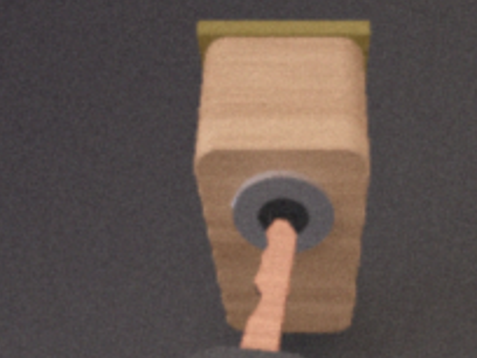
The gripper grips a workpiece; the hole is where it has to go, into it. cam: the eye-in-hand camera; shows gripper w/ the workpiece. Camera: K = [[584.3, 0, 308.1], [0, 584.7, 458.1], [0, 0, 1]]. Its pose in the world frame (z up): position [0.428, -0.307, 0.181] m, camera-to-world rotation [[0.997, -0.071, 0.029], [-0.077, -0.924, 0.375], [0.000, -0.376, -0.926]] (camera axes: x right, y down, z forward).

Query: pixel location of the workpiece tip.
(281, 225)
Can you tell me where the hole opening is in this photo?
(283, 218)
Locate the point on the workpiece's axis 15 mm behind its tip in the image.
(270, 290)
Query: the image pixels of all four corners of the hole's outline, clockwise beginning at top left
(268, 212), (297, 212), (298, 223), (269, 223)
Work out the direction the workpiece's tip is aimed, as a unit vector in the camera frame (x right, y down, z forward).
[0.12, -0.92, 0.37]
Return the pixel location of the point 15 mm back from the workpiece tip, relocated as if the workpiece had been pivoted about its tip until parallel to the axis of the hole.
(280, 290)
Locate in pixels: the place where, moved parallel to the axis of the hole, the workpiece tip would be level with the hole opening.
(283, 143)
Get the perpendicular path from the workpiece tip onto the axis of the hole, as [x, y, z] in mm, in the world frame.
[-0.8, 0.1, -20.0]
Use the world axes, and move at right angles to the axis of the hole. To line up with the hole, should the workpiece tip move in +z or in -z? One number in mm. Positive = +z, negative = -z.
-20.0
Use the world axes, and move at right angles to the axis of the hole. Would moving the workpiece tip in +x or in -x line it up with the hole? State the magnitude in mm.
0.8 mm -x
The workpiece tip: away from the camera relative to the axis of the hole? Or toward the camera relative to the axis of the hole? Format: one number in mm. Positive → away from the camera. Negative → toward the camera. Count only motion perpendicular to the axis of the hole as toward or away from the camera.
-20.0
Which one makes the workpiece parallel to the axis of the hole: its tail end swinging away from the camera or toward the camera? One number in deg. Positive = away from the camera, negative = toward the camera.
-1
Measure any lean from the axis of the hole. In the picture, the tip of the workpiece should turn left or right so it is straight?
left
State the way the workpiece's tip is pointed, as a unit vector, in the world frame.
[0.20, 0.98, 0.01]
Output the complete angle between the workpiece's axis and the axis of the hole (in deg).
7
